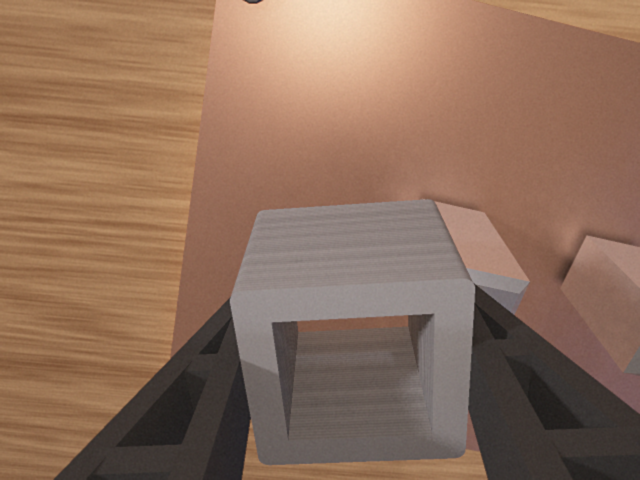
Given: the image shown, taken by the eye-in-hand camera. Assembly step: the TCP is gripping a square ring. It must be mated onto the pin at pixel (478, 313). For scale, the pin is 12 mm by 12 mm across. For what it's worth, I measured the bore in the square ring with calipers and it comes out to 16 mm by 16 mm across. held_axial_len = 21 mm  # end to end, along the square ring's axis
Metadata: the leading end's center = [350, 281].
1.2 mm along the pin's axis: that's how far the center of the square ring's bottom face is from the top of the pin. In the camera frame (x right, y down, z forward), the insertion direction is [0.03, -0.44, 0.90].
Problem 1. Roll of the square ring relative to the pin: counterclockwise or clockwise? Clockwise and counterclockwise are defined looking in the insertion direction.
Counterclockwise
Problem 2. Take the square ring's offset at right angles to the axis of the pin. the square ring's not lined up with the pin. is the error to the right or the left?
to the left
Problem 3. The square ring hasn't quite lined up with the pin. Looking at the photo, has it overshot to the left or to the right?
It has overshot to the left.
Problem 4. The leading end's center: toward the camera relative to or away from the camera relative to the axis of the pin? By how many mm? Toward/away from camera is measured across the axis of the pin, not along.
10.9 mm toward
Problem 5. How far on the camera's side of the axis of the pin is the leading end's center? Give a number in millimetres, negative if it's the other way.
+10.9
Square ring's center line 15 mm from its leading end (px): [354, 348]
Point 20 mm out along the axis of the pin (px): [522, 413]
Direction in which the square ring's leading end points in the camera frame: [0.03, -0.44, 0.90]
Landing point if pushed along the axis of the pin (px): [349, 277]
